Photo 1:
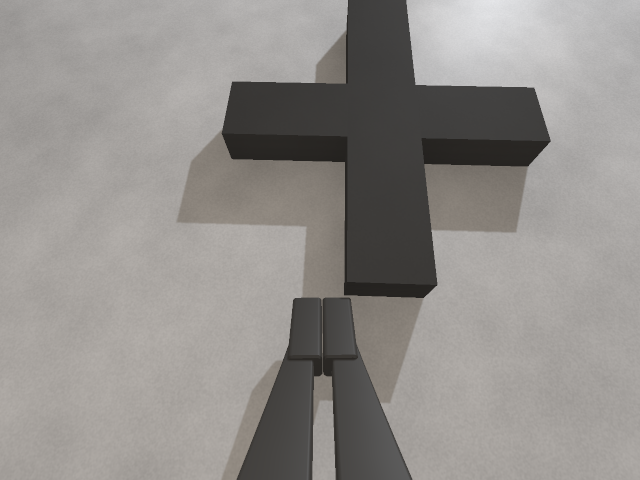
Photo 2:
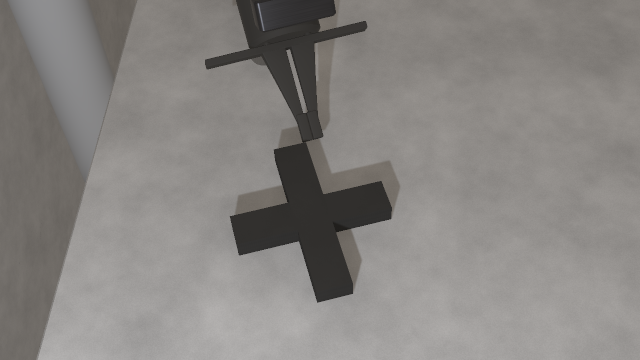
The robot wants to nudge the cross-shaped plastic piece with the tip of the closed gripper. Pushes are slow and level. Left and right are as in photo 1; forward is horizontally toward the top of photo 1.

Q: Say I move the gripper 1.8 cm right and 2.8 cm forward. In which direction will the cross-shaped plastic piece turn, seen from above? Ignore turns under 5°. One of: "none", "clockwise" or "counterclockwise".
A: counterclockwise

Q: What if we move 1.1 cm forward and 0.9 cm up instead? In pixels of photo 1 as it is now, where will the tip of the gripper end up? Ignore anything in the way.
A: [321, 261]
